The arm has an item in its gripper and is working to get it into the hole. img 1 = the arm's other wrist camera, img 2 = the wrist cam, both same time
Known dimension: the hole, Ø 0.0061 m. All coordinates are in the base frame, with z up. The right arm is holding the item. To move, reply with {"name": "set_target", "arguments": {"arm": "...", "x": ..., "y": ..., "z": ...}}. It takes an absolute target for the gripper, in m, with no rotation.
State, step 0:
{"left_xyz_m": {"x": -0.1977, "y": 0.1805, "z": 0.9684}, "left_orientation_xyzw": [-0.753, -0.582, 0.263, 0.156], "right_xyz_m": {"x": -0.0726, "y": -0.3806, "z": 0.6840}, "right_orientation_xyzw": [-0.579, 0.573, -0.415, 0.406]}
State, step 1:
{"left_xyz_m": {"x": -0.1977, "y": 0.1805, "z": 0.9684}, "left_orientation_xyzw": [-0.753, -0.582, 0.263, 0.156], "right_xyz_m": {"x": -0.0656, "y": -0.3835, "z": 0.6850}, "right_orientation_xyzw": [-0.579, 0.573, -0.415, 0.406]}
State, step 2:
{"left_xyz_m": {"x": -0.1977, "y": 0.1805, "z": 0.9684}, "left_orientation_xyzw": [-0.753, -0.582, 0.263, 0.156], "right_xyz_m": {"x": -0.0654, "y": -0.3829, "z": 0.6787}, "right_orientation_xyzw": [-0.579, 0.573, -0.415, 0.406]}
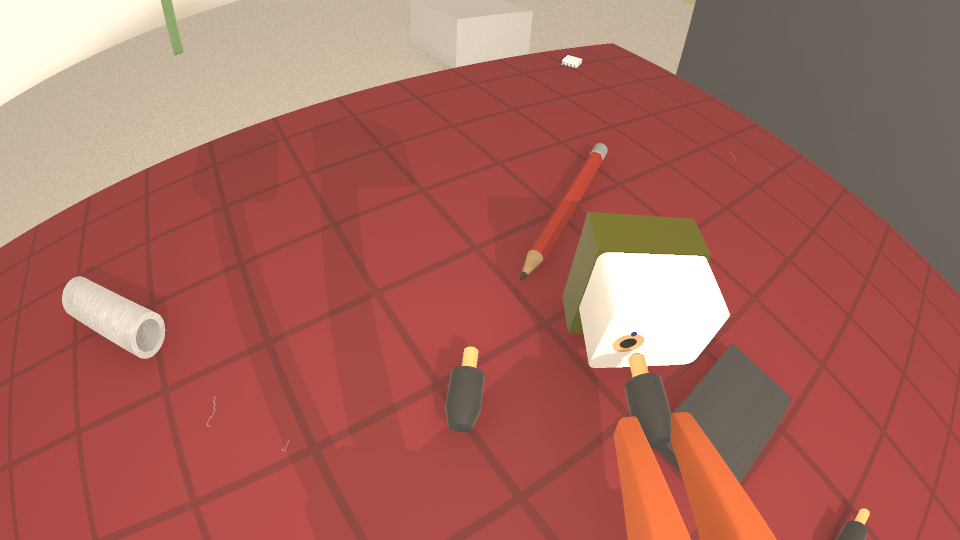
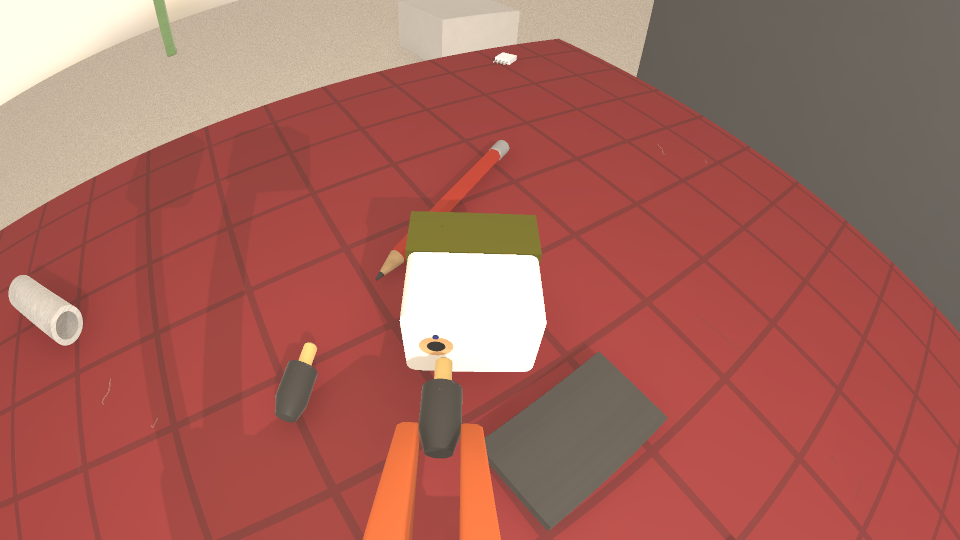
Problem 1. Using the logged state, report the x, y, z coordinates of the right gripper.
{"x": -0.0654, "y": -0.3829, "z": 0.6787}
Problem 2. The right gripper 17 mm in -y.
{"name": "set_target", "arguments": {"arm": "right", "x": -0.0654, "y": -0.3999, "z": 0.6787}}
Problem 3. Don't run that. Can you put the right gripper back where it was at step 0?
{"name": "set_target", "arguments": {"arm": "right", "x": -0.0726, "y": -0.3806, "z": 0.6840}}
